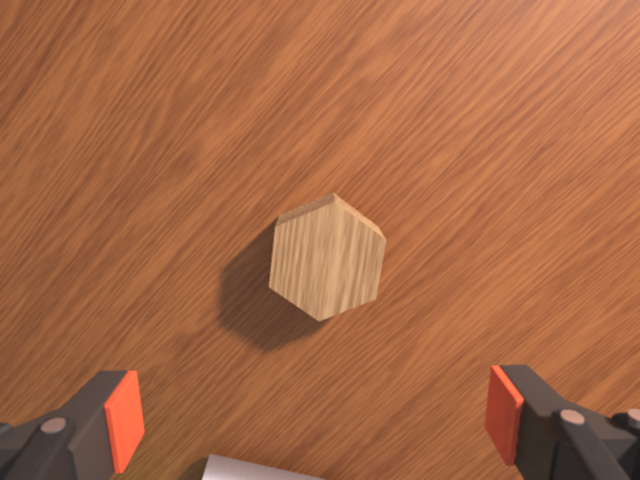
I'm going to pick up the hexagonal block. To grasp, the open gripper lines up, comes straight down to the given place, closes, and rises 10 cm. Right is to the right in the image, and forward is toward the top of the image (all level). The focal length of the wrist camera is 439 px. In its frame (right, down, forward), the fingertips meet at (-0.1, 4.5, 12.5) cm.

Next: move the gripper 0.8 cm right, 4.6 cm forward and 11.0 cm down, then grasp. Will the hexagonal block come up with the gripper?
No.

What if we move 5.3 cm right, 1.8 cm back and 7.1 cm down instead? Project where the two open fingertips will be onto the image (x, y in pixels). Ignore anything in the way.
(324, 337) and (540, 334)

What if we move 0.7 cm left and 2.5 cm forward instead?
(105, 321) and (471, 316)

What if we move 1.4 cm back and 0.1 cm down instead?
(147, 439) and (480, 433)

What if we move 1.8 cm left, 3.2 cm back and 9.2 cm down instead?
(181, 344) and (376, 341)
